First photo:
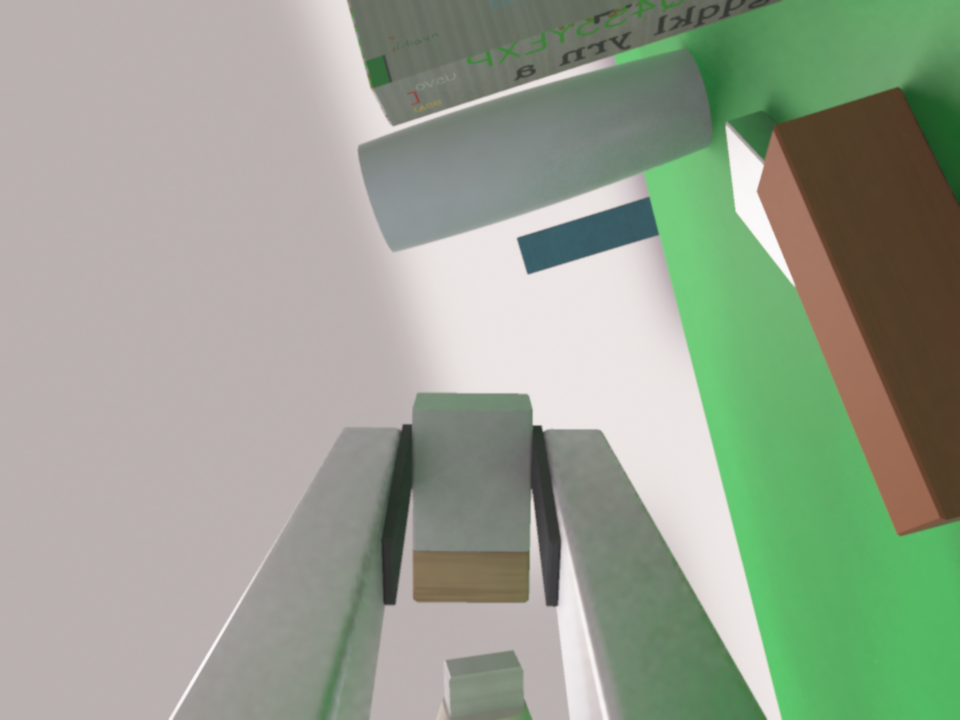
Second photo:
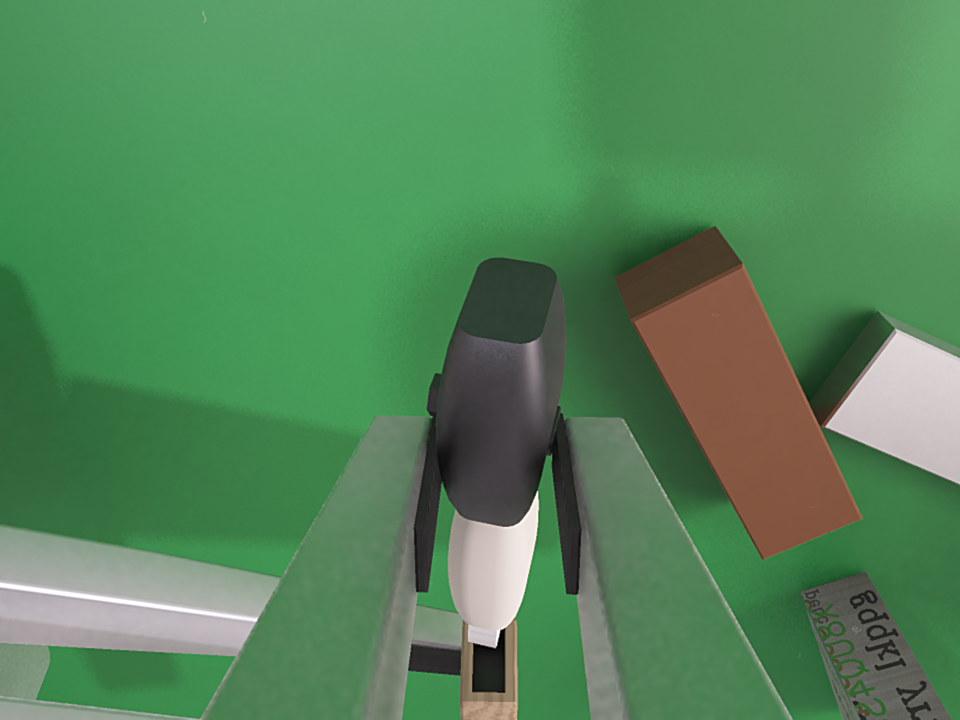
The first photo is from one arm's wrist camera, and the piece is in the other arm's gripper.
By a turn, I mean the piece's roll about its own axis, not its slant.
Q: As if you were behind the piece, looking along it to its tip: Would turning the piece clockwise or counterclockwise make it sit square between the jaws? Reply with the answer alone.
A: Counterclockwise

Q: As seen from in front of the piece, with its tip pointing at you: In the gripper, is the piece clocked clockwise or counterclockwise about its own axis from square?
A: Counterclockwise

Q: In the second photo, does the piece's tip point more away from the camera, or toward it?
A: Away
